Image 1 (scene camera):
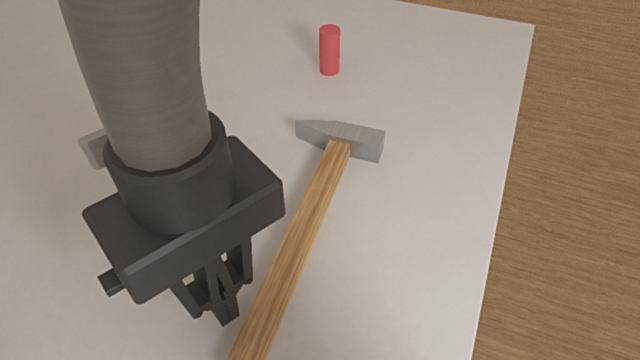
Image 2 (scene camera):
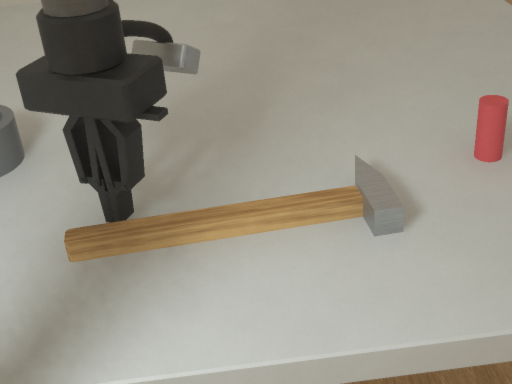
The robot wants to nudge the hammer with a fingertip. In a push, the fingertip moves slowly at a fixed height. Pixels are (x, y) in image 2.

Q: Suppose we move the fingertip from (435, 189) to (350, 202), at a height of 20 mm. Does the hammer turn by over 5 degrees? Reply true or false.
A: true
